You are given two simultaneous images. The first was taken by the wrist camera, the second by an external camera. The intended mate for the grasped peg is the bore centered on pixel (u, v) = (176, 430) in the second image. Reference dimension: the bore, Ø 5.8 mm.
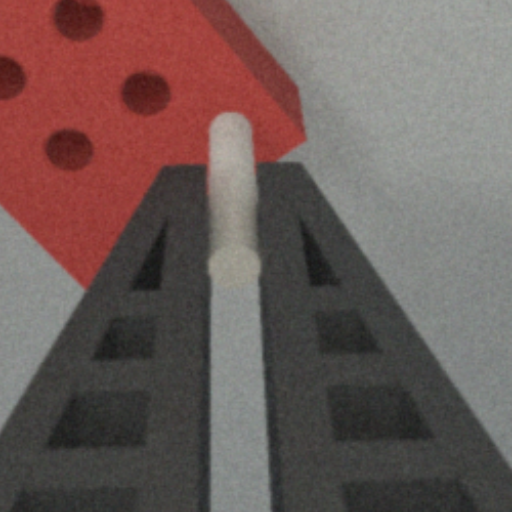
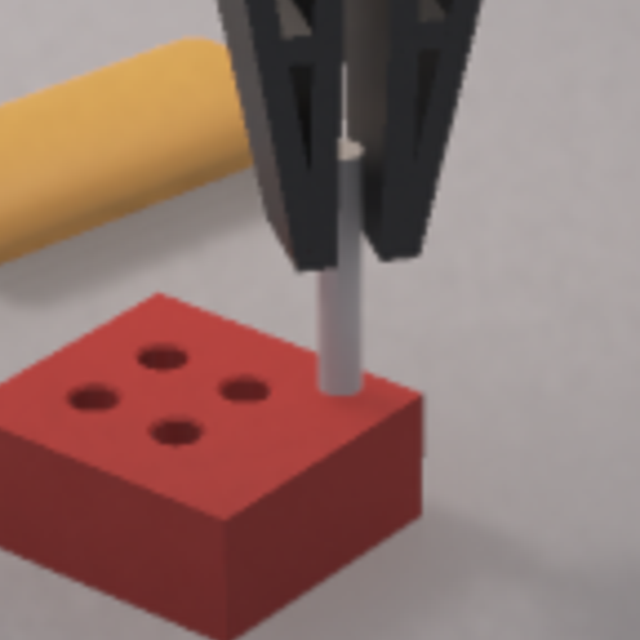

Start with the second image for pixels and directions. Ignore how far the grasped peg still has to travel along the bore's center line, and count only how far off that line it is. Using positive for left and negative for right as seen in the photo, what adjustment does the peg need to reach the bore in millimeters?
+19 mm

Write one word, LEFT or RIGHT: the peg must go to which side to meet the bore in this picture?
LEFT

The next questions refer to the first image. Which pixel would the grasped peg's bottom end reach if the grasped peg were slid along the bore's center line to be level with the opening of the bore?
(230, 126)

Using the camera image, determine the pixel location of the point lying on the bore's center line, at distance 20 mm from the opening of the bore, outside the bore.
(47, 237)

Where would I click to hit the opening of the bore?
(69, 152)

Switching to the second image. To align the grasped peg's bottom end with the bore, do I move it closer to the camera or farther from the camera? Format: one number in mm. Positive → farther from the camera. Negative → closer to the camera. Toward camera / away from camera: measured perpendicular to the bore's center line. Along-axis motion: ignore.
-8

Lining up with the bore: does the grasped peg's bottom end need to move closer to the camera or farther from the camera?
closer

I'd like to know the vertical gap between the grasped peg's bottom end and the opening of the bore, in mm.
1 mm

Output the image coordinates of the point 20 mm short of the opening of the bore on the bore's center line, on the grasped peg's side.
(174, 273)

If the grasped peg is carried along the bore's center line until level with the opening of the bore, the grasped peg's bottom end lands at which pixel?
(340, 395)

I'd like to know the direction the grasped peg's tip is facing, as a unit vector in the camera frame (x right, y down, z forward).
[0.00, 0.91, 0.42]

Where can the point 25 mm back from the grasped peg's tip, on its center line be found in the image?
(340, 189)

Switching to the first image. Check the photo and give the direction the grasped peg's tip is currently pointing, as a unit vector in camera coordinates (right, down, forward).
[-0.01, -0.45, 0.90]

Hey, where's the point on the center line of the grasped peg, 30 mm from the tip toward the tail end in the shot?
(234, 267)

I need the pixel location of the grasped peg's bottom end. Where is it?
(230, 131)

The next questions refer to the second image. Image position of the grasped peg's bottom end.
(340, 385)

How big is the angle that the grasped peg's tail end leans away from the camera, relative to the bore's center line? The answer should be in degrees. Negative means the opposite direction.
0
